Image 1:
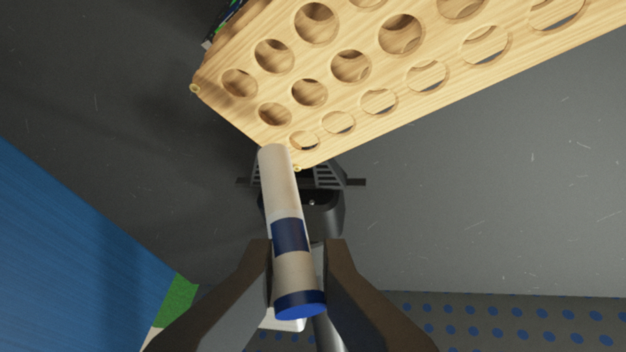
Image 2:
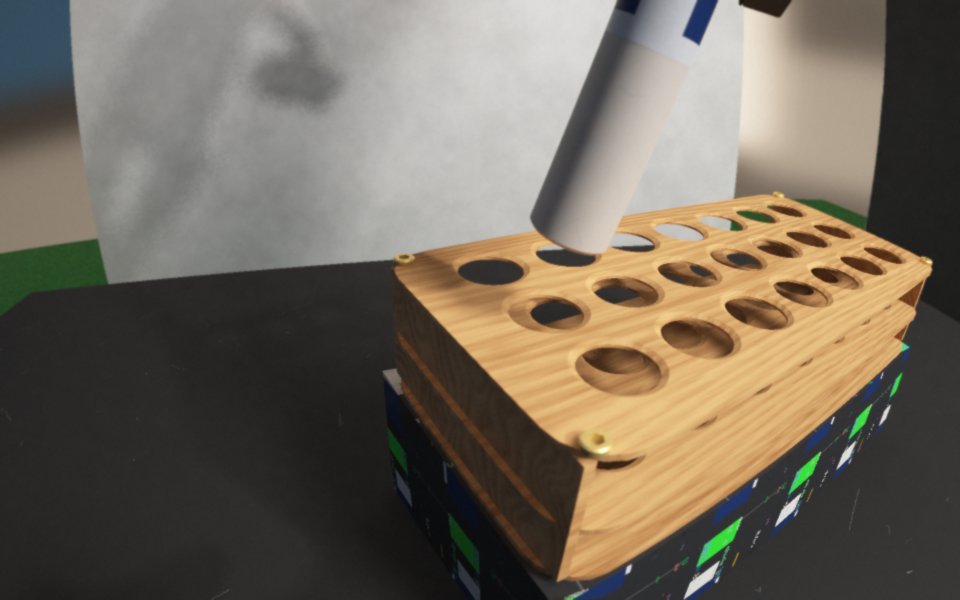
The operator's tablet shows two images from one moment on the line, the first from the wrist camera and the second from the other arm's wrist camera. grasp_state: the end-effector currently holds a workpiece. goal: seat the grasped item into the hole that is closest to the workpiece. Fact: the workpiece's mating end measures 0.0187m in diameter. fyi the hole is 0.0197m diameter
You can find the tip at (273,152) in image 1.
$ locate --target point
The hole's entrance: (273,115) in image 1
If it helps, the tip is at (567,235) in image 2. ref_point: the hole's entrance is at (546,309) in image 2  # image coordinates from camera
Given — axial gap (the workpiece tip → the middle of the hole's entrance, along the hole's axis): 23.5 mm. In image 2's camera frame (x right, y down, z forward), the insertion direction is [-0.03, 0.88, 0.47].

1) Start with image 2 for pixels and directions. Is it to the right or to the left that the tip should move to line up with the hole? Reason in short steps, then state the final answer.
Tip at (567,235), hole at (546,309)
Gap along the axis ≈ 23.5 mm
Pushed straight in, it lands at (557,325)
Its miss has a component of 12.4 px to the right
Scale that way ≈ 4.01 px/mm
Offset = 12.4 / 4.01 = 3.1 mm
Final answer: left

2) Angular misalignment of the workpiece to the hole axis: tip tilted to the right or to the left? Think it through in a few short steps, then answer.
Tip at (567,235)
50 mm back along its center line: (657,24)
If it were straight, that would be at (585,6)
The difference has a component of 72.8 px to the right
At about 4.98 px/mm, that's 72.8 / 4.98 = 14.6 mm
Its rear end leans asin(14.6 / 50) = 17° that way, so its tip points to the left
Final answer: left

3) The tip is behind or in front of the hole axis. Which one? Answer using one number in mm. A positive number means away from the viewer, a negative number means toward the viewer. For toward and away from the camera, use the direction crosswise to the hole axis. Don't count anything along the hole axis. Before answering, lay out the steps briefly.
Image 2: tip at (567,235), hole at (546,309)
Image 1: tip at (273,152), hole at (273,115)
Let g be the gap along the axis, d the offset away from image 2's camera, and s the offset to the right in image 2
s ≈ 3.1 mm
In image 2 it looks 17.0 mm out along the axis: 0.88 g + 0.48 d - 0.01 s = 17.0
In image 1 it looks 20.8 mm out along the axis: 0.69 g - 0.69 d - 0.2 s = 20.8
Solving: g = 23.5 mm, d = -7.6 mm
Final answer: -7.6
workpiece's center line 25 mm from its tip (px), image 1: (279,187)
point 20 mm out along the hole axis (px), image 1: (267,139)
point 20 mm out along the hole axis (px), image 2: (553,236)
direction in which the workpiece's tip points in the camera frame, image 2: [-0.32, 0.81, 0.50]
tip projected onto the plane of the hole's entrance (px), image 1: (279,124)
